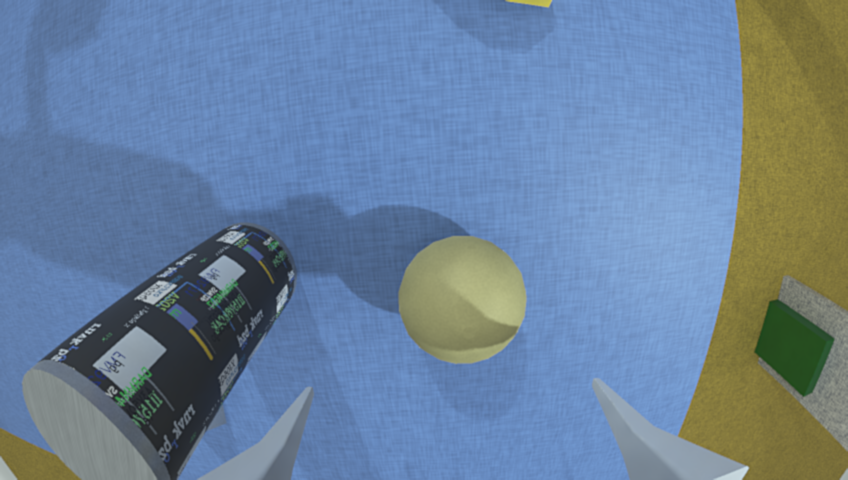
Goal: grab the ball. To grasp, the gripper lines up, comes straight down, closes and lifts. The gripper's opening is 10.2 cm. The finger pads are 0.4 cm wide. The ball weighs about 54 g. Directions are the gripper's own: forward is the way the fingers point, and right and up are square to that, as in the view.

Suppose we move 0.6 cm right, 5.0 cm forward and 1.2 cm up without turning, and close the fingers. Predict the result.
It's held firmly, and lifts cleanly.

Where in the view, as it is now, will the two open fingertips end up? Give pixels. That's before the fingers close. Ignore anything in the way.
[349, 298] and [570, 293]
